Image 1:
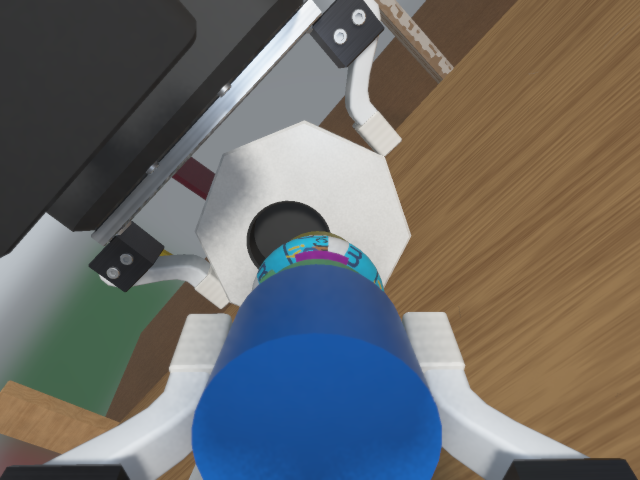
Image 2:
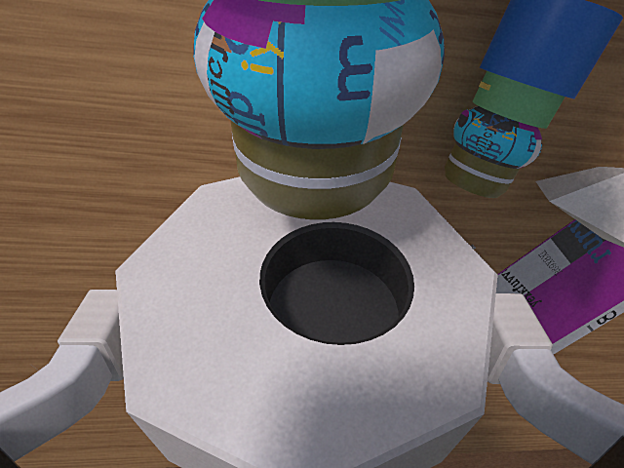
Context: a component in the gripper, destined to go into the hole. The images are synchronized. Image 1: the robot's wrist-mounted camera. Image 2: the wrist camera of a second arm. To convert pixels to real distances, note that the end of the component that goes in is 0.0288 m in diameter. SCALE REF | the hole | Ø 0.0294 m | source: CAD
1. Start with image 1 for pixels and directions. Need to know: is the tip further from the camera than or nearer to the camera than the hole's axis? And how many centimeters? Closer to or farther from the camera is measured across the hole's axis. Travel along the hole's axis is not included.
further, 0.30 cm
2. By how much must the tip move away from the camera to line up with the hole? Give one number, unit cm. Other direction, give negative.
-0.30
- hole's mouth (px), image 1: (289, 242)
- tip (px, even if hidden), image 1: (318, 270)
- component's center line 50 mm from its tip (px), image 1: (317, 356)
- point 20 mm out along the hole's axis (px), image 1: (284, 261)
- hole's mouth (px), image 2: (336, 274)
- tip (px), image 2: (315, 174)
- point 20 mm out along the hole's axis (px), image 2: (343, 199)
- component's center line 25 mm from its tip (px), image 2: (319, 34)
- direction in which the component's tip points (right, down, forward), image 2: [-0.02, 0.70, 0.71]
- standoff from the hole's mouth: 1.74 cm
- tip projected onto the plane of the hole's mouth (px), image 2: (313, 237)
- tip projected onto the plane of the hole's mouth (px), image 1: (318, 254)
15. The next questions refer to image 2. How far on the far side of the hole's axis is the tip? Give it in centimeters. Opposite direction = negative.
1.02
